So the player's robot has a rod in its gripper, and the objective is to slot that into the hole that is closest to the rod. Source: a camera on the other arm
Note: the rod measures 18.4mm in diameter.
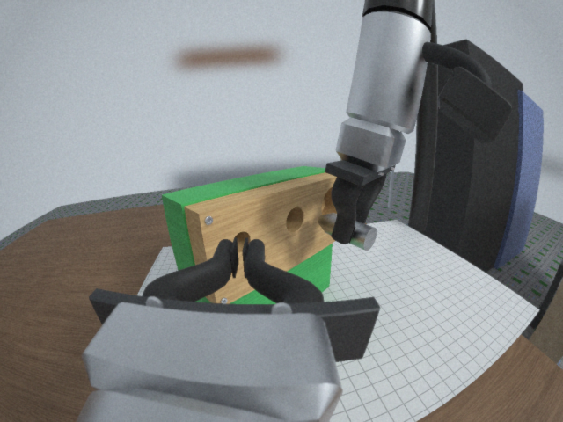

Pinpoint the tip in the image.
(321, 219)
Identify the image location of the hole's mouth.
(295, 220)
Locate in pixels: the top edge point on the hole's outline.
(299, 207)
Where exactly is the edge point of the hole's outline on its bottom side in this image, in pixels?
(292, 232)
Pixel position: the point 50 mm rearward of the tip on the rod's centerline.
(370, 239)
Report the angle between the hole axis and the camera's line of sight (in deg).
51.4°
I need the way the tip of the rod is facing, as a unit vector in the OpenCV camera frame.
[-0.63, -0.27, 0.73]
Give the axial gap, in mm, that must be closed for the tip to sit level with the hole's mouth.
13 mm
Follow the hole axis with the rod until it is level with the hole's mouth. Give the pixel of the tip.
(309, 216)
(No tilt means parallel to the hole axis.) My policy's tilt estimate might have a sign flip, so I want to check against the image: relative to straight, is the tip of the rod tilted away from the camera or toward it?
The tip is tilted away from the camera.
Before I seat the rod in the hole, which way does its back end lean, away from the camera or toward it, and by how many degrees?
Toward the camera, by 4.8 degrees.
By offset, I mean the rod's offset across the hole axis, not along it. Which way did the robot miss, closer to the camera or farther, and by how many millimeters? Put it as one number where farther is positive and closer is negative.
+17 mm
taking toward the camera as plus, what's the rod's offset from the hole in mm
-17 mm
